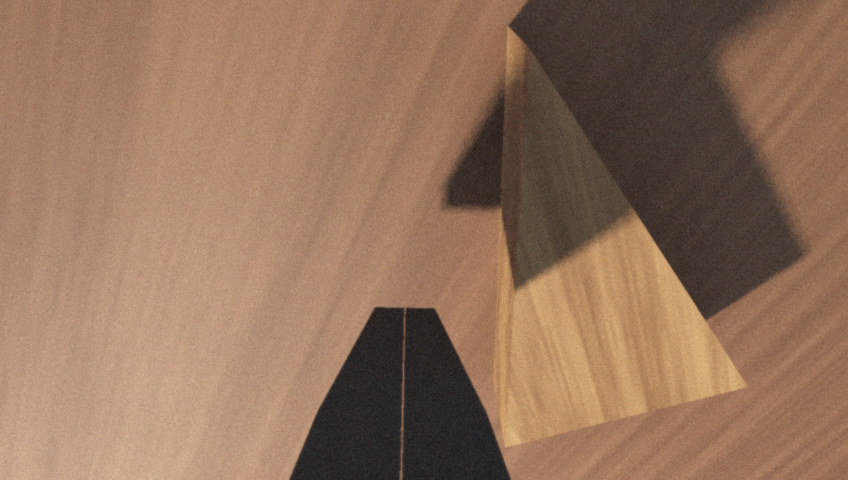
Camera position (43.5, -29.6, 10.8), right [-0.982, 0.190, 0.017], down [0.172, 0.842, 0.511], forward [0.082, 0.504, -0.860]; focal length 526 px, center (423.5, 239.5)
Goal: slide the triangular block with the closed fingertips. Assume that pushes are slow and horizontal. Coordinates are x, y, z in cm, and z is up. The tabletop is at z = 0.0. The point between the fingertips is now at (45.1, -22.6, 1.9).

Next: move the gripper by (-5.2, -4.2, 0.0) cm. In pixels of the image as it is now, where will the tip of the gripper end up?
(656, 72)

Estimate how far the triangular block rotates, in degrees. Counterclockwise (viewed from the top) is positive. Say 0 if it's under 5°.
-27
